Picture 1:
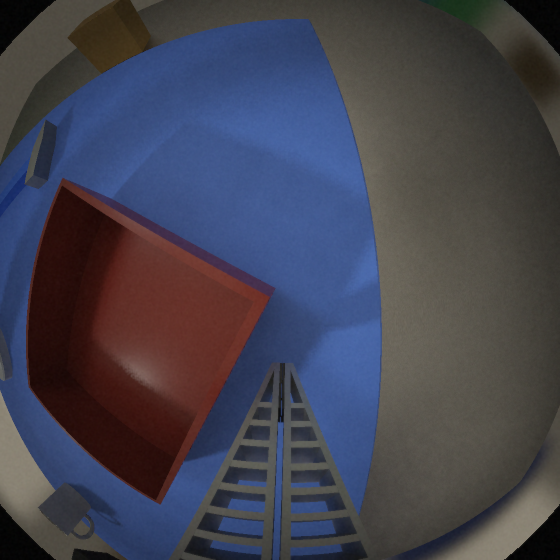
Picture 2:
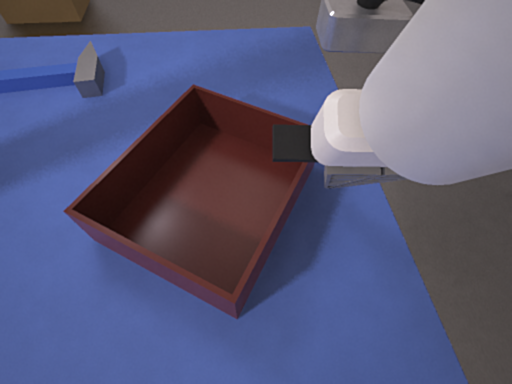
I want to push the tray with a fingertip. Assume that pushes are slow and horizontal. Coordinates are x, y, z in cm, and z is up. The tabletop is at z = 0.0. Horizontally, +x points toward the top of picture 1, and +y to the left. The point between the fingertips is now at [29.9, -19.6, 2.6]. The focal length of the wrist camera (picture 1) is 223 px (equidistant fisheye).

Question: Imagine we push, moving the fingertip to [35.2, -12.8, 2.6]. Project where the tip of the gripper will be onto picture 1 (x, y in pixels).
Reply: [147, 260]

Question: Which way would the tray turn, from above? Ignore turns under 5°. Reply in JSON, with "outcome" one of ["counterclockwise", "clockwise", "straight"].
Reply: {"outcome": "counterclockwise"}

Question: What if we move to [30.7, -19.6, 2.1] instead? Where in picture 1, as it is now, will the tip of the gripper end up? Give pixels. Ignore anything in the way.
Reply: [282, 352]
